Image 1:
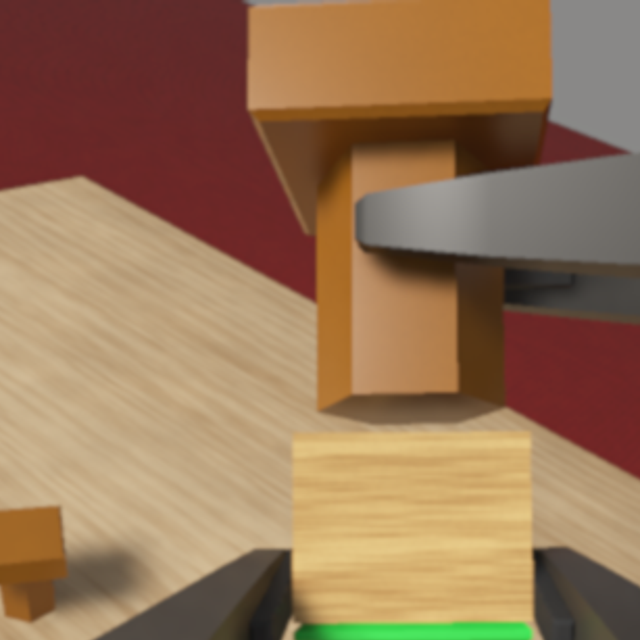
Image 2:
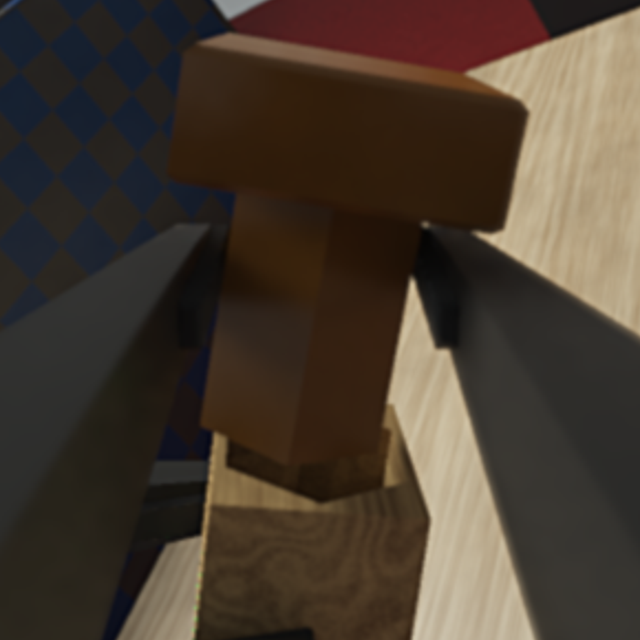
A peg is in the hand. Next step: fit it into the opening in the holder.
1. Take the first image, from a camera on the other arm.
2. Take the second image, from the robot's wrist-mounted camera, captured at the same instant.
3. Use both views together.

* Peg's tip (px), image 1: (410, 410)
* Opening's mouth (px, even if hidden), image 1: (410, 444)
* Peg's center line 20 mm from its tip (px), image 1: (409, 266)
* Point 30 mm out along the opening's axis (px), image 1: (409, 231)
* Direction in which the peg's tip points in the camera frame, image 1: [0.01, 1.00, -0.09]
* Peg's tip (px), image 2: (290, 415)
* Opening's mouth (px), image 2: (314, 447)
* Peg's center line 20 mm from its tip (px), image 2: (316, 269)
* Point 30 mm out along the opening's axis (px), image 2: (343, 227)
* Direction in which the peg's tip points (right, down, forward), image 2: [-0.17, 0.97, 0.16]
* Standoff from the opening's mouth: 4.2 mm
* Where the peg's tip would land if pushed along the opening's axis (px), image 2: (287, 445)
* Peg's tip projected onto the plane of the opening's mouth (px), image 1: (410, 441)
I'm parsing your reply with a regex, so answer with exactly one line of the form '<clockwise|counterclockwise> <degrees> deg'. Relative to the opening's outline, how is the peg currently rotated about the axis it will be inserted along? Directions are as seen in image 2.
clockwise 4 deg
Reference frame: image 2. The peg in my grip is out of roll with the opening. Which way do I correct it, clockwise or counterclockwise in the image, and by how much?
Counterclockwise, by 4°.
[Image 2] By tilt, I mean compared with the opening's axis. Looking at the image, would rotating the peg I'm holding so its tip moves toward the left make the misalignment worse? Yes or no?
Yes
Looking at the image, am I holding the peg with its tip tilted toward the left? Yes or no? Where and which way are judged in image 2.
Yes
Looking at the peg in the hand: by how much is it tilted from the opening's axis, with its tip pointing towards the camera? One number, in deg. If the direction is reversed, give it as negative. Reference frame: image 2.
0
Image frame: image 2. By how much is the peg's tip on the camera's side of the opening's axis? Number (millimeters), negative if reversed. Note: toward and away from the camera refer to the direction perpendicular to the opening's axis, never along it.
0.4
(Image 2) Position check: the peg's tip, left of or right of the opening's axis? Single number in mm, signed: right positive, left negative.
-3.5
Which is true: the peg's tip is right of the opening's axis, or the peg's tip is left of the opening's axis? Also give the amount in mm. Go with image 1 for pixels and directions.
0.0 mm
